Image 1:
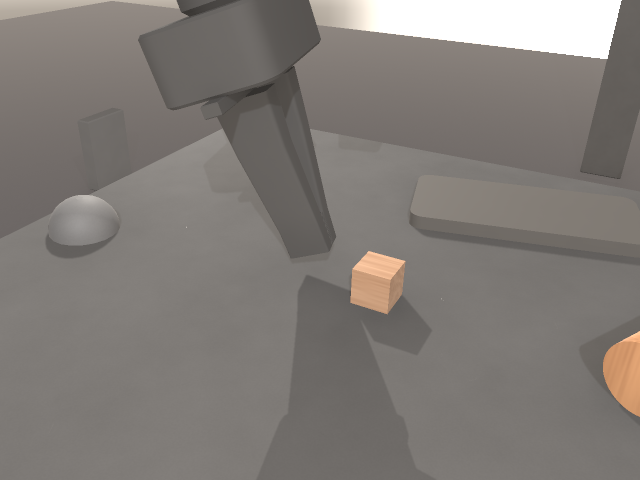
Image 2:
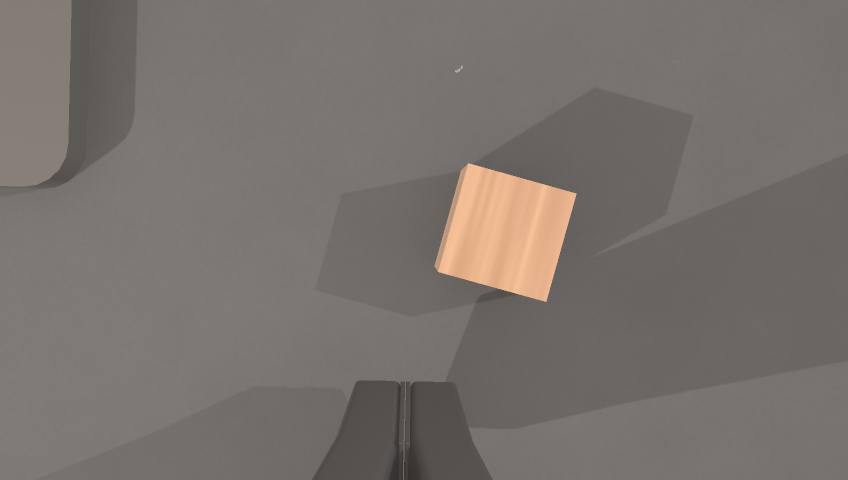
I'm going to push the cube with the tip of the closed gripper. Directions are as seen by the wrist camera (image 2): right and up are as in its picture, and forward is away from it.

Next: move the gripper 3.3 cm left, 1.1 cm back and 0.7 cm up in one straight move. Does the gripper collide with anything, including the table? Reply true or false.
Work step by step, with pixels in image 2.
Path of the gripper's tip: (404, 433) to (216, 410)
Height above the table: 1.5 cm to 2.5 cm
Nothing is in the way.
Answer: false
